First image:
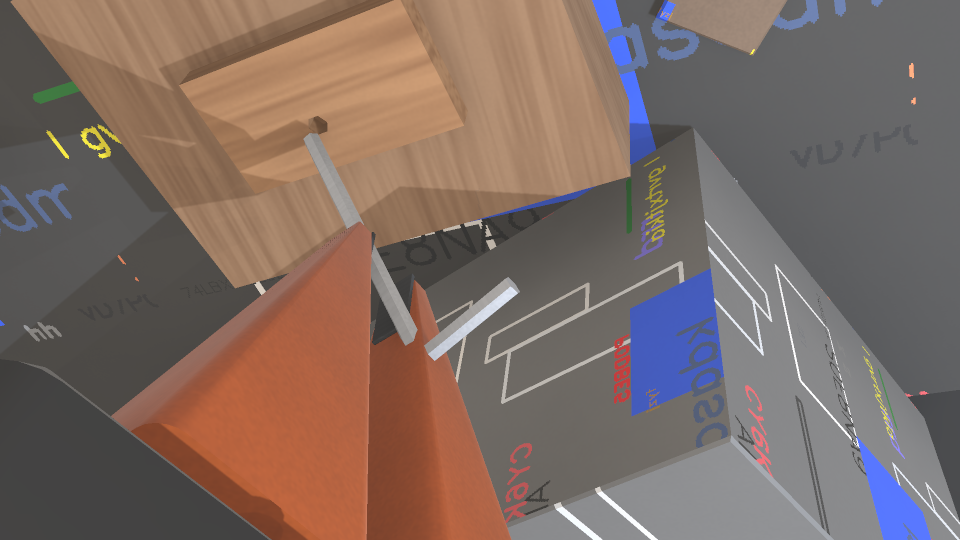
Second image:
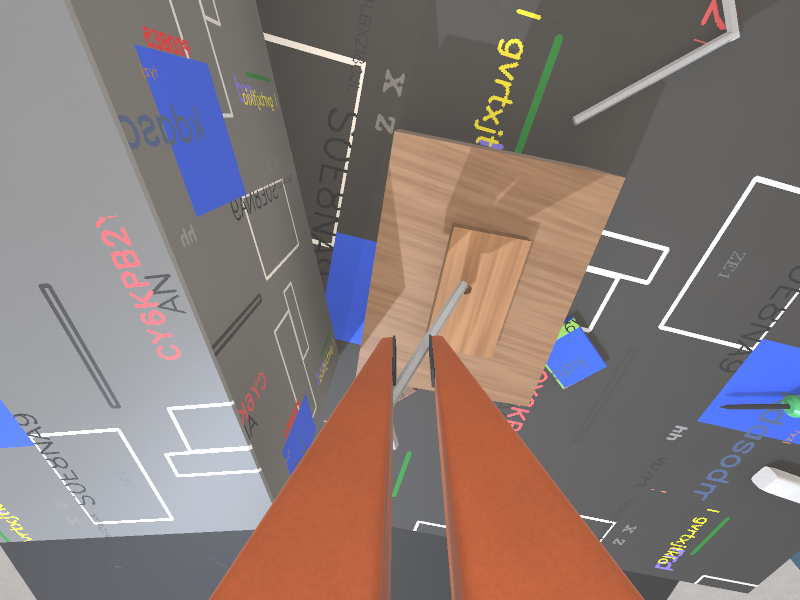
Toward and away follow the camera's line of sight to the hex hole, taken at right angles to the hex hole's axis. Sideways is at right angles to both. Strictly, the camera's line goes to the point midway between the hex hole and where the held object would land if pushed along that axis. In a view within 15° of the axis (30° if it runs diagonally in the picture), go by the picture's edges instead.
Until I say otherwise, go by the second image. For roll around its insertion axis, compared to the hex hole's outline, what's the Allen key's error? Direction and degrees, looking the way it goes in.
Counterclockwise 13°
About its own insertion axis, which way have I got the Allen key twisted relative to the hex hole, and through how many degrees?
Counterclockwise, through 13 degrees.
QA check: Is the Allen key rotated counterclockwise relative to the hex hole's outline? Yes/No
Yes
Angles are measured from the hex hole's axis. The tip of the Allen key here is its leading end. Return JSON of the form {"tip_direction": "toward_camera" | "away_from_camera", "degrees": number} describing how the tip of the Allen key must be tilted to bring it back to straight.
{"tip_direction": "away_from_camera", "degrees": 11}
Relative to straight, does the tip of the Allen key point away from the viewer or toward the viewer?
toward
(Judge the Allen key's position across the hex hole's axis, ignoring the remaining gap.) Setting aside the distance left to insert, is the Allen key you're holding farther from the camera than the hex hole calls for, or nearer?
Nearer
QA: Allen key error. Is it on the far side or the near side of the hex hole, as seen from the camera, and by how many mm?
Near side, 2.9 mm
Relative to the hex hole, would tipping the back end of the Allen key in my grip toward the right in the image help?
Yes
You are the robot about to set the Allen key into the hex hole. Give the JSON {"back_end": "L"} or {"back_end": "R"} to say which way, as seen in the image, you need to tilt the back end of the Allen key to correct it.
{"back_end": "R"}
